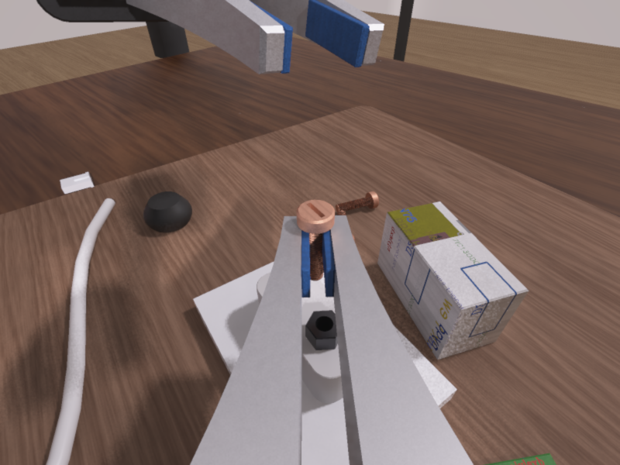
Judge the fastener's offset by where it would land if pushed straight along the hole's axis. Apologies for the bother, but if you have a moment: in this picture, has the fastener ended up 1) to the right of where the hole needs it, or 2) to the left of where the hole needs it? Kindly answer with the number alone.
2
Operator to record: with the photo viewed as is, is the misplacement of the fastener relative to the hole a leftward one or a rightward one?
Leftward
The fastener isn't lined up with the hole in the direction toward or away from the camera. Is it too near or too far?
Too far
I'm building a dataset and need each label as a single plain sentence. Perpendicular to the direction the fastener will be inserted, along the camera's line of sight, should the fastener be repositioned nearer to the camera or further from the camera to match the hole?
It should be repositioned nearer to the camera.
